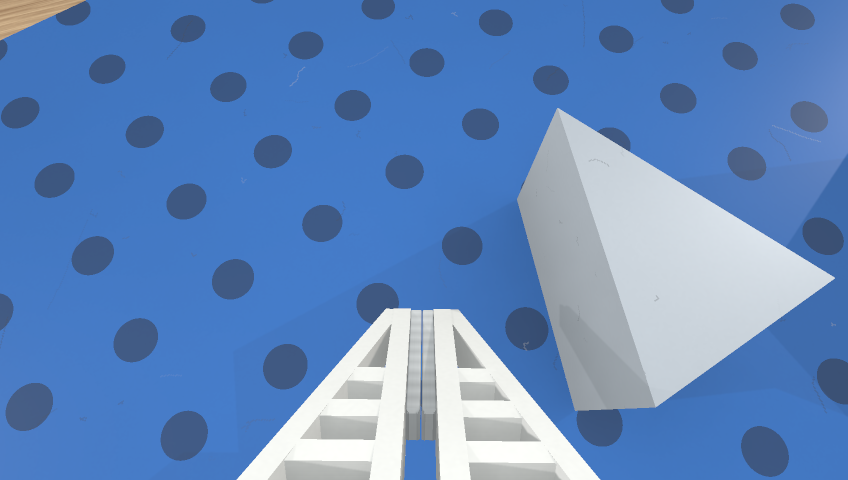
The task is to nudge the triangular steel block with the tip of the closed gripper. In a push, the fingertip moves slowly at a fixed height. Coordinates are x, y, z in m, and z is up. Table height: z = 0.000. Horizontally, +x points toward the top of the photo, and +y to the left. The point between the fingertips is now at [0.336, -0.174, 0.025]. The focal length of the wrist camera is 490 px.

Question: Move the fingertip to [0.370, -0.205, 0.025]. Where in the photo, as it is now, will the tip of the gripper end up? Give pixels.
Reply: [567, 166]

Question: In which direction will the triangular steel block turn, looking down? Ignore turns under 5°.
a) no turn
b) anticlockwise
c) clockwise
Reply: c

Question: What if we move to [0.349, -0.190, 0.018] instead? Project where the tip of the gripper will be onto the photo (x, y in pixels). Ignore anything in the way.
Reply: [495, 270]

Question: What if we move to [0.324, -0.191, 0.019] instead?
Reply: [508, 391]

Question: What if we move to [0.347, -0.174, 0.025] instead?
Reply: [422, 266]
